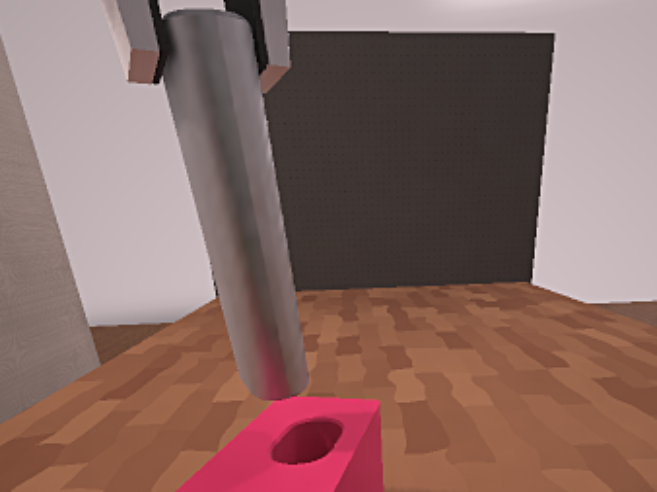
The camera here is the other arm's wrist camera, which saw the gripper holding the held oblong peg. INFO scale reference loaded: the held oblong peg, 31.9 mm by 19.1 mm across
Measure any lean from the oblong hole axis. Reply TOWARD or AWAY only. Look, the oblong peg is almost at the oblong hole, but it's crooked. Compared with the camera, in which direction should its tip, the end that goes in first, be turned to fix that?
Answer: TOWARD
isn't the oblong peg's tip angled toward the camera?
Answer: no
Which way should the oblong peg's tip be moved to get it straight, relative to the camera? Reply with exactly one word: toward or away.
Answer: toward
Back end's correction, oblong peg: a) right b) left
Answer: a
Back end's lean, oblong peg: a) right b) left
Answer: b
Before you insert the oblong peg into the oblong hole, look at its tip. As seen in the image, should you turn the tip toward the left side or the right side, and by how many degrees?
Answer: The left side, 3 degrees
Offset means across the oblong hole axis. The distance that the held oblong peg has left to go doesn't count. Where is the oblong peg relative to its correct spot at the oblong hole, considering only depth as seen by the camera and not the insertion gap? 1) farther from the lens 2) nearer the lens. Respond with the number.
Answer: 1
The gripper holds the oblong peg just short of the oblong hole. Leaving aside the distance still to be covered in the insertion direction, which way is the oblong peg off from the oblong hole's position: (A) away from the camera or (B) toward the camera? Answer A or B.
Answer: A
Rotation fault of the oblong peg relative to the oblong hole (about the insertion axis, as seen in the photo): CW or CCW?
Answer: CCW
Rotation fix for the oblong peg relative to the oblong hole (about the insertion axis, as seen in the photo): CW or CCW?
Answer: CW
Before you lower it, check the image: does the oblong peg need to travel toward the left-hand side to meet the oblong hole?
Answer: No
